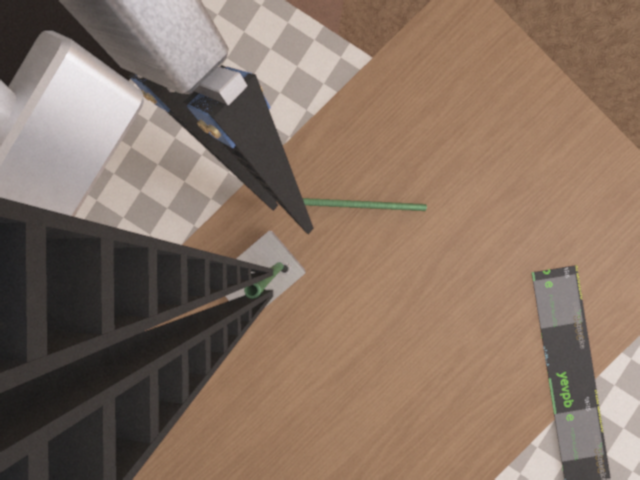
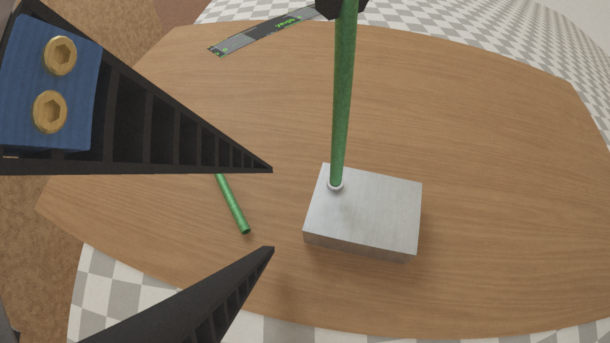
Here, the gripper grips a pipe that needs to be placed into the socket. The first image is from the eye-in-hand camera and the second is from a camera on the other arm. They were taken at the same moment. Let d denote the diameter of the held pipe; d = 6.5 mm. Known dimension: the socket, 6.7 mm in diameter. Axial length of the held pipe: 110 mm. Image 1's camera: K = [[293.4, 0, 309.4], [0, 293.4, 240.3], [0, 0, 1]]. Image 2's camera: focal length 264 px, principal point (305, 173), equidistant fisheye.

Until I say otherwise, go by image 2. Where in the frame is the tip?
(335, 180)
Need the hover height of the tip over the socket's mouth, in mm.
8 mm
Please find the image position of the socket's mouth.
(335, 181)
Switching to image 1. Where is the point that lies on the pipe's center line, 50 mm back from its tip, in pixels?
(271, 273)
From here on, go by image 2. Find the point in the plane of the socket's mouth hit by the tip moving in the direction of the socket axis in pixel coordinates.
(334, 188)
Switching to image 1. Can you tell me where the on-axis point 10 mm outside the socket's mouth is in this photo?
(283, 270)
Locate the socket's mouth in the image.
(284, 268)
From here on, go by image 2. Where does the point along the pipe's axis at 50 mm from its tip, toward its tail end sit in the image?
(341, 109)
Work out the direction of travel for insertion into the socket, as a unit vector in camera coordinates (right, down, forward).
[0.05, 0.55, 0.83]
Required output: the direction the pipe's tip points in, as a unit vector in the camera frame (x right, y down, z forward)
[0.05, 0.55, 0.83]
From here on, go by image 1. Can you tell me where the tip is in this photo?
(279, 266)
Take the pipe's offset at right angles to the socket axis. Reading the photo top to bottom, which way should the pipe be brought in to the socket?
Toward the bottom
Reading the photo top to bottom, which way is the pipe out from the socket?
Toward the top
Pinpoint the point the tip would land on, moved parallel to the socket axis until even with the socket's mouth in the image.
(280, 265)
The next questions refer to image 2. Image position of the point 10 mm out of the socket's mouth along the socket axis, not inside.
(336, 171)
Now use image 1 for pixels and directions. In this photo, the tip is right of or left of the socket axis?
left
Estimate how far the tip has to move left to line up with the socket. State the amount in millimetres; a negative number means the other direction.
-3
